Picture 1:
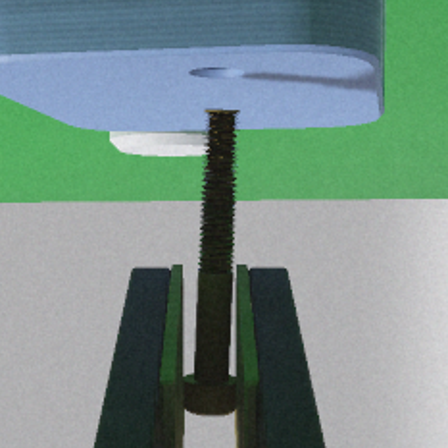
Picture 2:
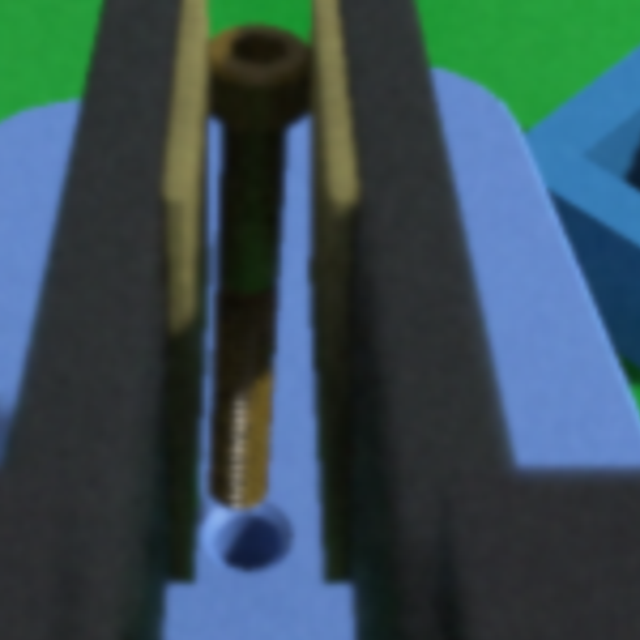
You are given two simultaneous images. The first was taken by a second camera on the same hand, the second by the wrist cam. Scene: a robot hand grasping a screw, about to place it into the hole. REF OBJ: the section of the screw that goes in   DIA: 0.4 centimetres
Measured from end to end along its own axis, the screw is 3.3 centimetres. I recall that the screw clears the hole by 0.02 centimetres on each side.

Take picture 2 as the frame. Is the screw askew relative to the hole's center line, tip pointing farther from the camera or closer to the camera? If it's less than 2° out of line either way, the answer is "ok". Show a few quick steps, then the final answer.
If it were straight, the screw would be seen about 38° from end-on
It's seen about 46° from end-on
Its rear end leans 46 - 38 = 8° farther from the camera, so its tip points closer to the camera
=> Closer
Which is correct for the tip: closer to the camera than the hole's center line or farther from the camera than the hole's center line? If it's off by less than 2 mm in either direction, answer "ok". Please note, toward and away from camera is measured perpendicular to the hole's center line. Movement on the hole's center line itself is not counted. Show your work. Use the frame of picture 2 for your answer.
Picture 2: tip at [237, 490], hole at [247, 535]
Picture 1: tip at [222, 109], hole at [216, 72]
Let g be the gap along the axis, d the offset away from picture 2's camera, and s the offset to the right in picture 2
s ≈ -0.6 mm
In picture 2 it looks 2.8 mm out along the axis: 0.59 g + 0.81 d = 2.8
In picture 1 it looks 3.8 mm out along the axis: 0.98 g + 0.19 d = 3.8
Solving: g = 3.7 mm, d = 0.7 mm
=> ok
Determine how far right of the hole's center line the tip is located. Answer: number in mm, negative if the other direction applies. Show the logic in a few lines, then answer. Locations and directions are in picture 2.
Tip at [237, 490], hole at [247, 535]
Gap along the axis ≈ 3.7 mm
Pushed straight in, it lands at [238, 526]
Its miss has a component of 9.6 px left
Scale that way ≈ 15.59 px/mm
Offset = 9.6 / 15.59 = 0.6 mm
=> -0.6
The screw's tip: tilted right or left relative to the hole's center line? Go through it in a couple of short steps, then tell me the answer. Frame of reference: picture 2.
Tip at [237, 490]
30 mm back along its center line: [256, 90]
If it were straight, that would be at [234, 140]
The difference has a component of 22.1 px right
At about 18.3 px/mm, that's 22.1 / 18.3 = 1.2 mm
Its rear end leans asin(1.2 / 30) = 2° that way, so its tip points left
=> Left
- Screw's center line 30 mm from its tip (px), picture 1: [210, 386]
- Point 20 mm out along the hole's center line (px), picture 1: [216, 264]
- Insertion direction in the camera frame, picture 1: [0.00, -1.00, -0.02]
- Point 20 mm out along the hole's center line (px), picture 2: [247, 323]
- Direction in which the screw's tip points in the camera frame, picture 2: [-0.04, 0.86, 0.51]
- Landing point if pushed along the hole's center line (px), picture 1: [222, 74]
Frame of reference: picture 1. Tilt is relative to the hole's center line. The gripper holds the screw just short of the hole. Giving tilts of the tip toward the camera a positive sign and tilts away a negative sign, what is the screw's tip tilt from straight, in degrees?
+9°
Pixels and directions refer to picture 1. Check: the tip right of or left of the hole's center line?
Right
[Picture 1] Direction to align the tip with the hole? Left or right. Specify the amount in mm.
Left, 0.6 mm
